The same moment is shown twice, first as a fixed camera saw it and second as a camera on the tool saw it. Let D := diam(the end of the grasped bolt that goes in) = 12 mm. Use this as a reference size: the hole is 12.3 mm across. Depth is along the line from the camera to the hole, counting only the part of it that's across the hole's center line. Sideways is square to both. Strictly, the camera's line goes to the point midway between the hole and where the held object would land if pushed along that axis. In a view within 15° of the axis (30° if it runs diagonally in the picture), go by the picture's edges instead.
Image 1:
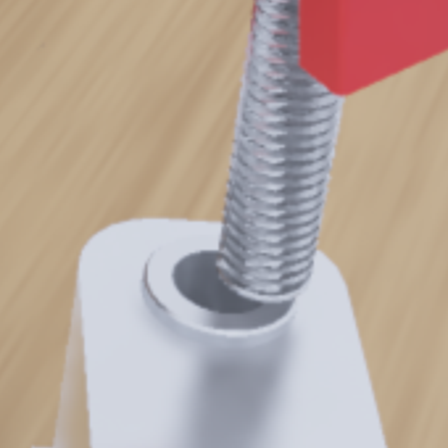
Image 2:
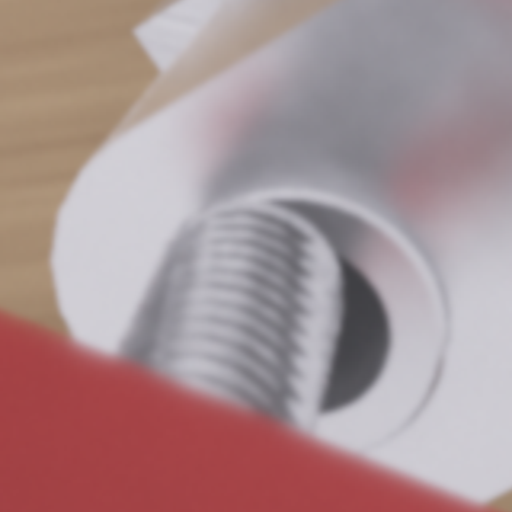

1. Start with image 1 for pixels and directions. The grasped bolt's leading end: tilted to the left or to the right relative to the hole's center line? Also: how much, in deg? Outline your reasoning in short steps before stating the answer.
Leading end at (263, 272)
30 mm back along its center line: (295, 73)
If it were straight, that would be at (304, 71)
The difference has a component of 8.8 px to the left
At about 8.83 px/mm, that's 8.8 / 8.83 = 1.0 mm
Its tail end leans asin(1.0 / 30) = 2° that way, so its leading end points to the right
=> 2° right

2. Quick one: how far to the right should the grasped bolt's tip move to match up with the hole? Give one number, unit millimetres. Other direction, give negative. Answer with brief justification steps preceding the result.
Leading end at (263, 272), hole at (221, 281)
Gap along the axis ≈ 2.1 mm
Pushed straight in, it lands at (260, 285)
Its miss has a component of 39.5 px to the right
Scale that way ≈ 8.2 px/mm
Offset = 39.5 / 8.2 = 4.8 mm
=> -4.8

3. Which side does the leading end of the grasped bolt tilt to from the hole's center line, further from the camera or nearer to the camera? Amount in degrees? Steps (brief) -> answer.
Leading end at (263, 272)
30 mm back along its center line: (295, 73)
If it were straight, that would be at (304, 71)
The difference has a component of 4.0 px nearer to the camera
At about 4.59 px/mm, that's 4.0 / 4.59 = 0.9 mm
Its tail end leans asin(0.9 / 30) = 2° that way, so its leading end points further from the camera
=> 2° further

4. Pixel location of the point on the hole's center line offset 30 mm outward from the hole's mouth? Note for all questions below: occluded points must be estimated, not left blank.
(259, 81)

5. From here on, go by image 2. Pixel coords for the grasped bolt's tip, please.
(251, 282)

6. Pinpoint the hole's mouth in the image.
(297, 331)

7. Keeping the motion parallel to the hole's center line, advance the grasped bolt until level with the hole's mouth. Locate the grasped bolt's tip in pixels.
(258, 268)
